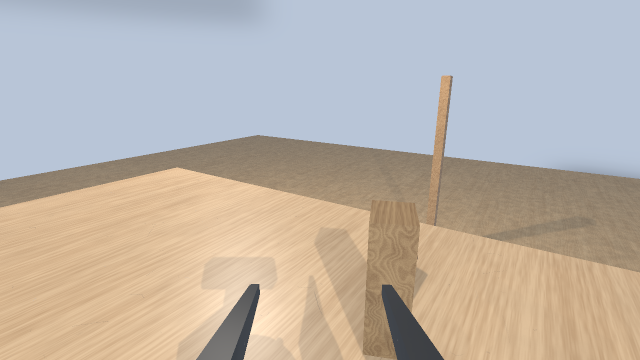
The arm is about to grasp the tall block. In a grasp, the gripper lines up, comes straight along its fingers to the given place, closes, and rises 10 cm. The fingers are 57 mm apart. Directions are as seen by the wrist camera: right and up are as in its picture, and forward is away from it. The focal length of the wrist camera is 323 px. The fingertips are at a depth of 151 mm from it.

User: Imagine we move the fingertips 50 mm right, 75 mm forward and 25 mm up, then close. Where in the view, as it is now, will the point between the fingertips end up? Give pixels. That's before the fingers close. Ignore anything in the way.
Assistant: (391, 217)

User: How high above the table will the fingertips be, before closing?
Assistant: 106 mm

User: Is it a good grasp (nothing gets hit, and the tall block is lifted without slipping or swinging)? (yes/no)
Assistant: yes
